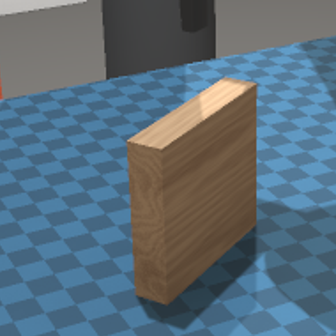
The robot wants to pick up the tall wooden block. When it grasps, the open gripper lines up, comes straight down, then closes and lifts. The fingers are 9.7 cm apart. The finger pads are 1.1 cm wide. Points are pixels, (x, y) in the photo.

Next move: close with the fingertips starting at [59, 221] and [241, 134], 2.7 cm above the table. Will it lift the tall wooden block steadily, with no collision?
No
